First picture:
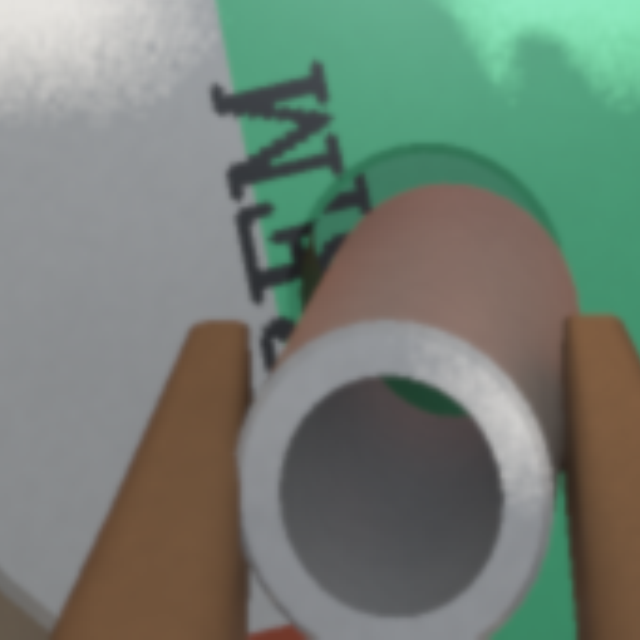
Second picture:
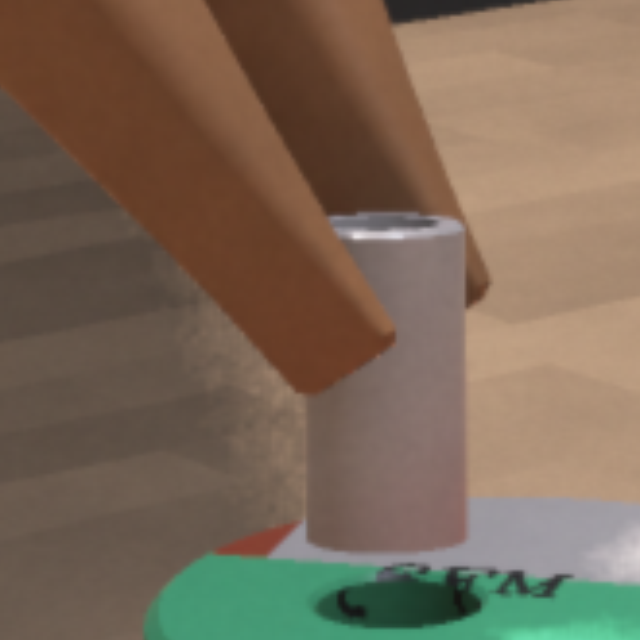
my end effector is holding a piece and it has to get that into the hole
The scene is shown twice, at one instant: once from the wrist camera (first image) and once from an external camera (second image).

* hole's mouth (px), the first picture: (428, 291)
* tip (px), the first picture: (450, 320)
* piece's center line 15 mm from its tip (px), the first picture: (415, 424)
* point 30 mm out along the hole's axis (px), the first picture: (432, 468)
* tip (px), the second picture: (387, 538)
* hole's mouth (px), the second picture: (398, 599)
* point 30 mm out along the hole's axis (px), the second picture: (389, 203)
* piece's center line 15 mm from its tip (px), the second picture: (384, 335)
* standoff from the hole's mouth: 5.0 mm
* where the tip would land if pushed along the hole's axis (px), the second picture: (389, 602)
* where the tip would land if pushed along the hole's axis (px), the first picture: (449, 296)

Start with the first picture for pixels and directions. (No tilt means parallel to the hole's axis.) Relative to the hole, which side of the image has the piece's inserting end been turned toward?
Right

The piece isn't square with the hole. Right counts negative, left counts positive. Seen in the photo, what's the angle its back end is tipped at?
6°

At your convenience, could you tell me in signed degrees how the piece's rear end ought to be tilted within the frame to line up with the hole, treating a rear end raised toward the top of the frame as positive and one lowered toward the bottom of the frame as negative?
+3°

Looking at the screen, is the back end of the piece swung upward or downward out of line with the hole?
downward

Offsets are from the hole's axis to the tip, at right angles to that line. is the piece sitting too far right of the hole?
yes

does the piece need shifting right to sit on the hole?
no

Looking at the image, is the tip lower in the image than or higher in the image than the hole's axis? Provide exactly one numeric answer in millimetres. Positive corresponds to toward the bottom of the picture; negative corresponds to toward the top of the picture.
0.2

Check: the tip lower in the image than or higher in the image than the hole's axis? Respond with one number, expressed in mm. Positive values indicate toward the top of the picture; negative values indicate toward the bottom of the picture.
-0.2

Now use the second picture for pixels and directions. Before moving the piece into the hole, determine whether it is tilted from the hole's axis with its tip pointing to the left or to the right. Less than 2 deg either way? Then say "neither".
neither
